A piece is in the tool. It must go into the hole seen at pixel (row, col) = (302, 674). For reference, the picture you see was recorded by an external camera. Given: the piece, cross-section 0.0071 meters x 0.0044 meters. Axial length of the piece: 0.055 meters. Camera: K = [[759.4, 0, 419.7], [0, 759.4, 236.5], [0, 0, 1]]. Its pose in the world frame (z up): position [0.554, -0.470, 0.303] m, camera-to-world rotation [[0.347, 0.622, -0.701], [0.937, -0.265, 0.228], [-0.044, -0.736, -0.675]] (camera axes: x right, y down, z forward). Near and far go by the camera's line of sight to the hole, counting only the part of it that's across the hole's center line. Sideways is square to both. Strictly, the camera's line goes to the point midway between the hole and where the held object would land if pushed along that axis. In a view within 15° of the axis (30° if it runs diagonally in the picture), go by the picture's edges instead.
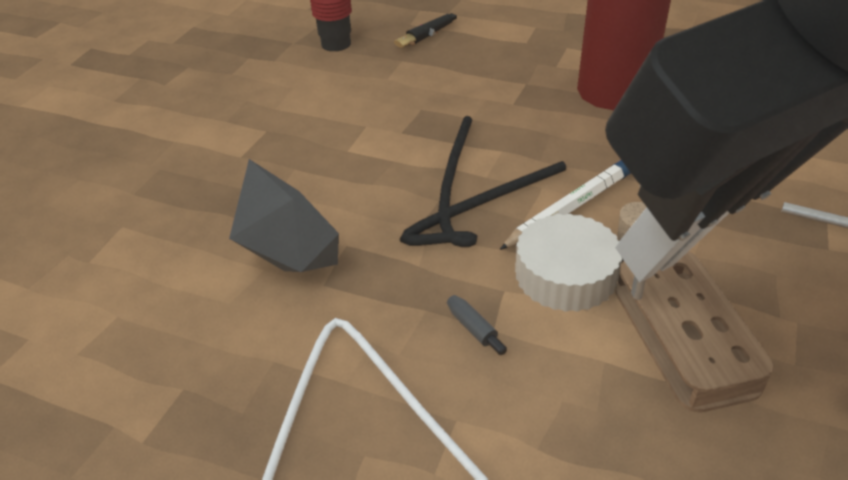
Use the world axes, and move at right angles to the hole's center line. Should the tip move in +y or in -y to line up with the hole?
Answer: +y
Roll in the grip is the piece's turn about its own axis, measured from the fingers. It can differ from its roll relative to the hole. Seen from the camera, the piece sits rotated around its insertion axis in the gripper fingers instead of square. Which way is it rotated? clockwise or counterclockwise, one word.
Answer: clockwise
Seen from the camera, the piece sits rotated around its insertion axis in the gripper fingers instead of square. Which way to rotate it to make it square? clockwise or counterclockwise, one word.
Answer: counterclockwise
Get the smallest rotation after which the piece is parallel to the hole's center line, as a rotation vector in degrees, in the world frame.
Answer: [0, 1, 0]
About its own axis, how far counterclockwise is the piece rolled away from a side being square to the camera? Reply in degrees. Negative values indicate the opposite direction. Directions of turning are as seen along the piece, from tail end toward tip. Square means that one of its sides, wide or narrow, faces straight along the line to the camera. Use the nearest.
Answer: 30
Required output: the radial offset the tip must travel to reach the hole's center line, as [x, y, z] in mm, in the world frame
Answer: [11.2, 14.4, 0.0]
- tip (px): (636, 294)
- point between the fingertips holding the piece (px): (644, 255)
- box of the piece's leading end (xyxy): [631, 289, 642, 299]
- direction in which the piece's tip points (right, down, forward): [0.05, 0.74, 0.67]
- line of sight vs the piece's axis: 45°
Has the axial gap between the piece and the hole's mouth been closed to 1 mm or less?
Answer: yes
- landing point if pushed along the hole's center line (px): (636, 294)
